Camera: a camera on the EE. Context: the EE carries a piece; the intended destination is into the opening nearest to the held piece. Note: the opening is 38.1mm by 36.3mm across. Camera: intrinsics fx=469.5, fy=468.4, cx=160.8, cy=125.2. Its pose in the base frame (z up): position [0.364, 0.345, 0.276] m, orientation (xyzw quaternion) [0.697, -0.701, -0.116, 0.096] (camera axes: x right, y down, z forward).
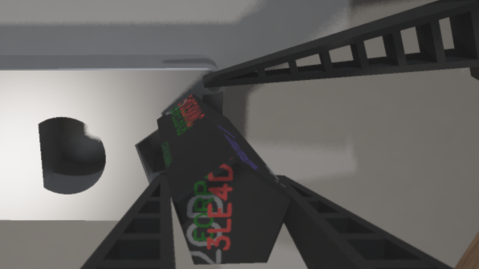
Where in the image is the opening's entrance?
x=173, y=156
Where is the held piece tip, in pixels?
x=192, y=130
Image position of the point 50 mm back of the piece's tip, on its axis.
x=206, y=161
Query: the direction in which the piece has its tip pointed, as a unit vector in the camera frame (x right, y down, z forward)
[-0.05, -0.24, 0.97]
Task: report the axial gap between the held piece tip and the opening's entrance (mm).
3 mm
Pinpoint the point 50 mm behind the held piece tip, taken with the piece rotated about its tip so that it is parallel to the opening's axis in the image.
x=196, y=167
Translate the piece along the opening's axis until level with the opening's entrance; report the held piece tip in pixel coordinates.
x=191, y=128
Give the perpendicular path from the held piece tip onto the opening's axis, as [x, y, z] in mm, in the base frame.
[-15.7, 9.6, 0.0]
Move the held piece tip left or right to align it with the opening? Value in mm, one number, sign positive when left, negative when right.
10
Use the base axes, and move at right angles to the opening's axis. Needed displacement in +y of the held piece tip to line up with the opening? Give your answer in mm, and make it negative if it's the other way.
10
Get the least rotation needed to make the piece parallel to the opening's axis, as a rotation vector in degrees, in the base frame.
[-5, -3, 0]
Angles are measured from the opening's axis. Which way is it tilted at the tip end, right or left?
left
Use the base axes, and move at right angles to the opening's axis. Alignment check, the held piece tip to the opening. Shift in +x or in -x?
-x
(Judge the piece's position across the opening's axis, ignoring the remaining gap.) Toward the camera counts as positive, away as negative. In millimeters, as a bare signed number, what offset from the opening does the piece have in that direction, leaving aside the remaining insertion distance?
15
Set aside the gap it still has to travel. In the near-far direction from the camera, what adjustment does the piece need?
Move it farther from the camera.
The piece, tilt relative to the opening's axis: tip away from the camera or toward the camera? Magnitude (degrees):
away, 3°
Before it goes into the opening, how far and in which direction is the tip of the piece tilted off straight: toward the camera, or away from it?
3° away from the camera
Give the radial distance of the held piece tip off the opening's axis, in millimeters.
18 mm
